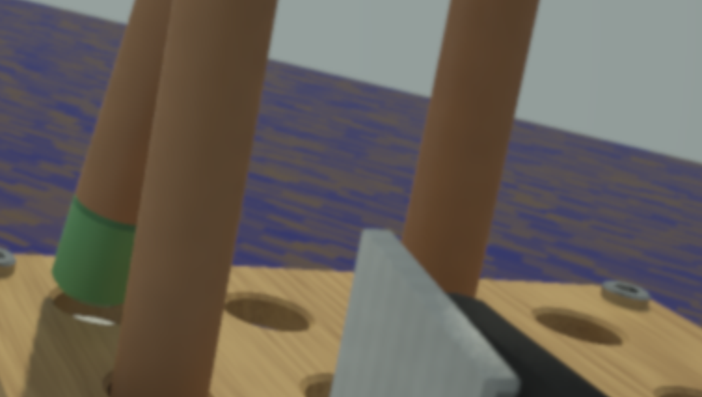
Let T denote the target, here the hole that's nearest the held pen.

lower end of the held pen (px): [88, 289]
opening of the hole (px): [97, 303]
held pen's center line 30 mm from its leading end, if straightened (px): [124, 57]
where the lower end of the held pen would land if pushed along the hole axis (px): [86, 302]

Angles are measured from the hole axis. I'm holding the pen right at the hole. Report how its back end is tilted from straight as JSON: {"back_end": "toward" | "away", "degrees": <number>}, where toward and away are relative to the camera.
{"back_end": "toward", "degrees": 5}

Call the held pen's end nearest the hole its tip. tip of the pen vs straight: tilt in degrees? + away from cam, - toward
+5°
